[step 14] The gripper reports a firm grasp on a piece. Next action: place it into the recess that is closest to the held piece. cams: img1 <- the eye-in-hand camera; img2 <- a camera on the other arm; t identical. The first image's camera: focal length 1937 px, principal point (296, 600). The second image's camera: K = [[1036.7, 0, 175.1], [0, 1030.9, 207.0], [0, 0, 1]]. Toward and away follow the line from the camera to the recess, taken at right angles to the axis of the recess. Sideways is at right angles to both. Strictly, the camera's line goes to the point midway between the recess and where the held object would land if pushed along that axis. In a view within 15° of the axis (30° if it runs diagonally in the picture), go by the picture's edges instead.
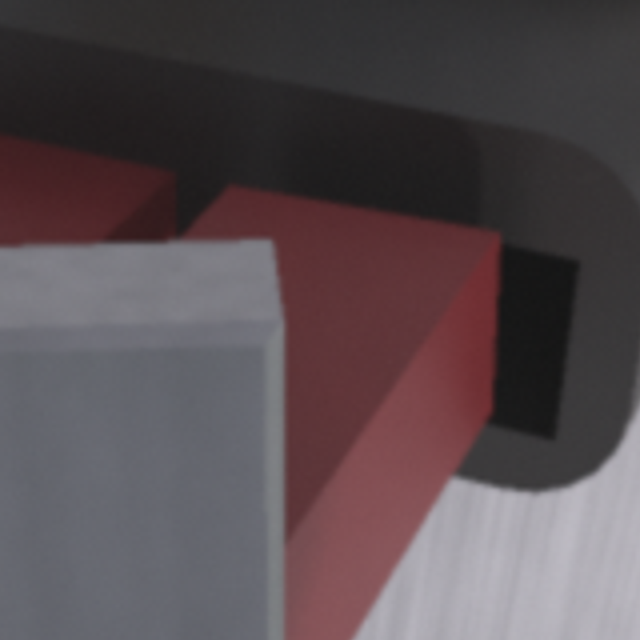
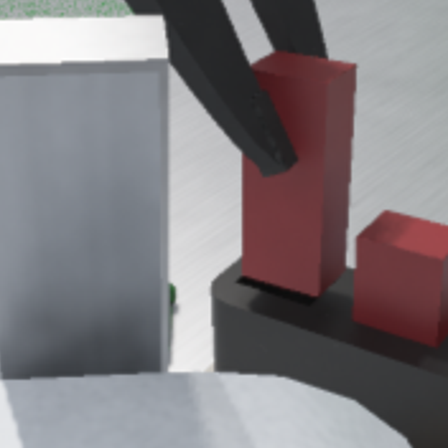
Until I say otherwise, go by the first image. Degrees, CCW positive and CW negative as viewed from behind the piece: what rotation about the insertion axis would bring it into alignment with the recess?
-3°

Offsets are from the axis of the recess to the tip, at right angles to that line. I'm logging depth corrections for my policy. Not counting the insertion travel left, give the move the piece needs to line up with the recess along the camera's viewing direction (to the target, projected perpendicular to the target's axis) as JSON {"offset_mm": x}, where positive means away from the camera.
{"offset_mm": 1.6}

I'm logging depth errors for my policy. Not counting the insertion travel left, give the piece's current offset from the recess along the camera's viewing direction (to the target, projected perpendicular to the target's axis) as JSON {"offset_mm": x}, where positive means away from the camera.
{"offset_mm": -1.6}

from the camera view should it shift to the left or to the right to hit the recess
to the right
